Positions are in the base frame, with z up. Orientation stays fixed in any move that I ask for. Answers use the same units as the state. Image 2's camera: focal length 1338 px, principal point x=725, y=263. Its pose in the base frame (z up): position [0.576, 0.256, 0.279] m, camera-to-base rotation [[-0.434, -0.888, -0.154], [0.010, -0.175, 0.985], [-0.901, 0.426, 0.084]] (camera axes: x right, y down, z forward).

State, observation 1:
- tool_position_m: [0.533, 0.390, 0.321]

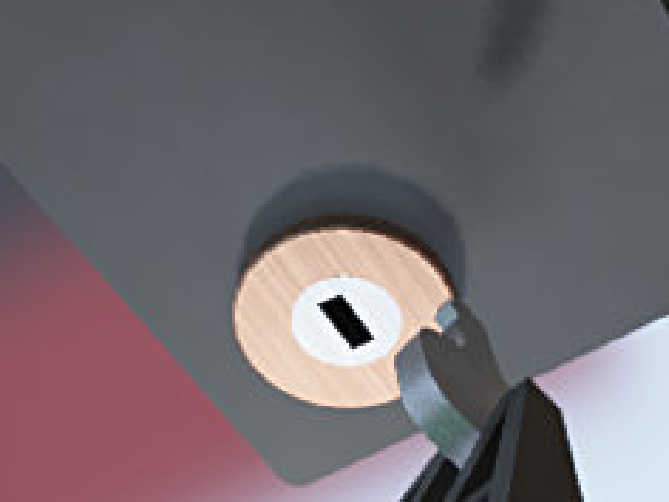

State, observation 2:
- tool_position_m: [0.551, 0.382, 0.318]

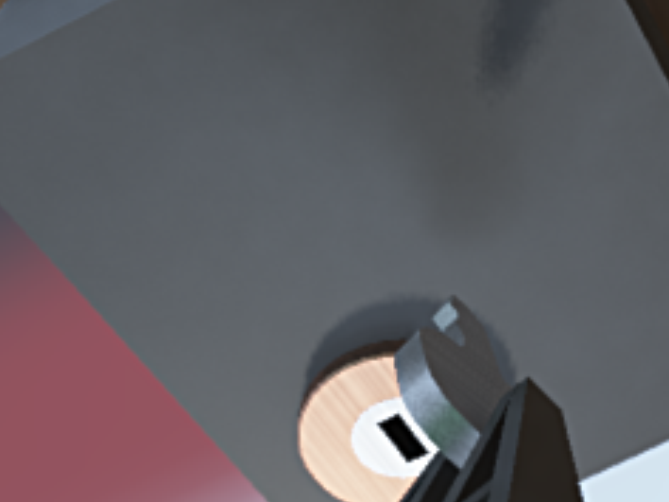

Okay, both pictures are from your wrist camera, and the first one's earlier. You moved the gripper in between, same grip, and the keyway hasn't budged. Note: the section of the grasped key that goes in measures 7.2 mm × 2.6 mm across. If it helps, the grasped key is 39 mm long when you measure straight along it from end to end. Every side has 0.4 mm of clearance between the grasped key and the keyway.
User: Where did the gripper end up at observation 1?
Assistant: [0.533, 0.390, 0.321]
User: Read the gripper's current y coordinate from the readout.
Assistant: 0.382
